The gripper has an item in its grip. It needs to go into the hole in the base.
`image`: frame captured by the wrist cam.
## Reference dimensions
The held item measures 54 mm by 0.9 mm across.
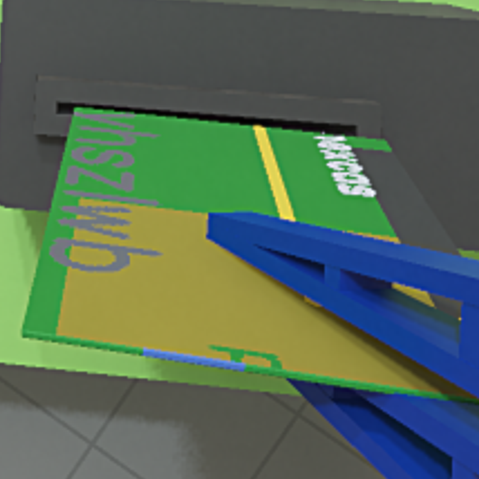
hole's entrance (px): [204, 119]
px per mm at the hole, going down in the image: 5.3

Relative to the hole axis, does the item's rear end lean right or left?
left

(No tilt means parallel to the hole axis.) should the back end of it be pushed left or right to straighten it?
right

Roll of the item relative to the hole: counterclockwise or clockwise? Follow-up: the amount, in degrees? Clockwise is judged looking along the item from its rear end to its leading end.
0 degrees

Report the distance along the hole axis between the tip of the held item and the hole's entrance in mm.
Can't tell exactly from nearly end-on: about 3 to 26 mm. A look from the side would settle it.

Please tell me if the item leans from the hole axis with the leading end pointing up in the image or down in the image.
up
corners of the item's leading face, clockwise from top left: [82, 107], [376, 139], [376, 144], [82, 112]
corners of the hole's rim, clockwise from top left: [58, 102], [356, 126], [355, 137], [57, 113]
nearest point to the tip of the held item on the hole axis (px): [211, 128]
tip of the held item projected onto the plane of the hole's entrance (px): [218, 116]
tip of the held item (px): [225, 125]
